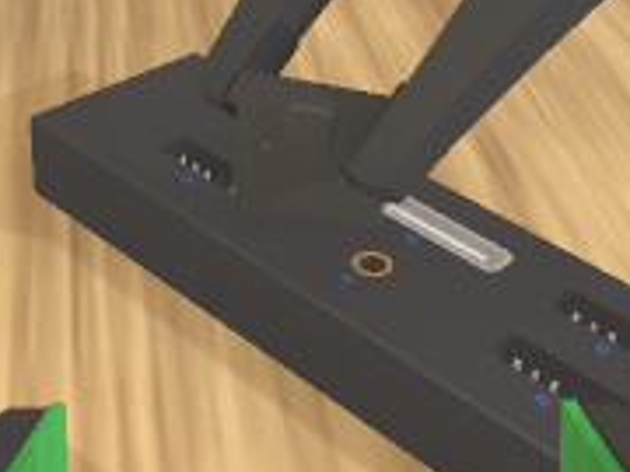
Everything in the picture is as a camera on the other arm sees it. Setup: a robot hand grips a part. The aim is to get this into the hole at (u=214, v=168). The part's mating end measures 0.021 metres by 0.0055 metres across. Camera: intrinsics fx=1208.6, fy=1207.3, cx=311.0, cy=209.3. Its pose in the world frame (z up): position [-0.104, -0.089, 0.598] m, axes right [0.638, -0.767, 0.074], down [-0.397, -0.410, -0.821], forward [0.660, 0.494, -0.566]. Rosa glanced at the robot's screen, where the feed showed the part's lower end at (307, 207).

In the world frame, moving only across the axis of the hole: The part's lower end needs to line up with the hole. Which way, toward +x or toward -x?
+x
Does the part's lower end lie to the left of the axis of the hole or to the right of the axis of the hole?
Right
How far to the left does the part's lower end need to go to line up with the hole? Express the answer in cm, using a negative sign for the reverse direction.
1.4
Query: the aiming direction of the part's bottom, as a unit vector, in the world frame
[0.00, 0.00, -1.00]
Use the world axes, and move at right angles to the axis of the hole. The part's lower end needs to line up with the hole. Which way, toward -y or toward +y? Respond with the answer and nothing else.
+y
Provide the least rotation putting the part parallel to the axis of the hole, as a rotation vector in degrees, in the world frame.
[0, 0, 0]
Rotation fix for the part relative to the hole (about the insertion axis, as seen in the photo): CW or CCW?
CW
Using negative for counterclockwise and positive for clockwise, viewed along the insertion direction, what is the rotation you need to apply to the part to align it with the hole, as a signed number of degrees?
+30°
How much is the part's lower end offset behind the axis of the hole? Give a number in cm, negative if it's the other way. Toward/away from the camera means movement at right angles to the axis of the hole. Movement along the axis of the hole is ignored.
-2.3
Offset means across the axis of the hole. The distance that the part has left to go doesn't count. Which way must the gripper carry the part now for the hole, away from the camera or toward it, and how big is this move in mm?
Away from the camera, 23 mm.
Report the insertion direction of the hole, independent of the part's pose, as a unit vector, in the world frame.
[0.00, 0.00, -1.00]
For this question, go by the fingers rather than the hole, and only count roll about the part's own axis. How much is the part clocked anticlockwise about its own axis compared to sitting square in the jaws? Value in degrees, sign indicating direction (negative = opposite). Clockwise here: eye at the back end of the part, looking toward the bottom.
30
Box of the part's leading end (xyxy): [231, 183, 383, 232]
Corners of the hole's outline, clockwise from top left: (156, 147), (183, 135), (274, 190), (247, 203)
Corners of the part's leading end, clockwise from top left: (242, 183), (383, 211), (376, 232), (231, 203)
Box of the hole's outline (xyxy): [156, 135, 274, 203]
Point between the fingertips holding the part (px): (288, 145)
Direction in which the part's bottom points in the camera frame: [-0.07, 0.82, 0.57]
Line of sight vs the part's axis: 56°
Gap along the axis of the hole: 0.9 cm
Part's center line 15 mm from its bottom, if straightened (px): (315, 116)
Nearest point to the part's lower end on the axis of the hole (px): (215, 119)
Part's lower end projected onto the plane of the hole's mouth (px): (303, 258)
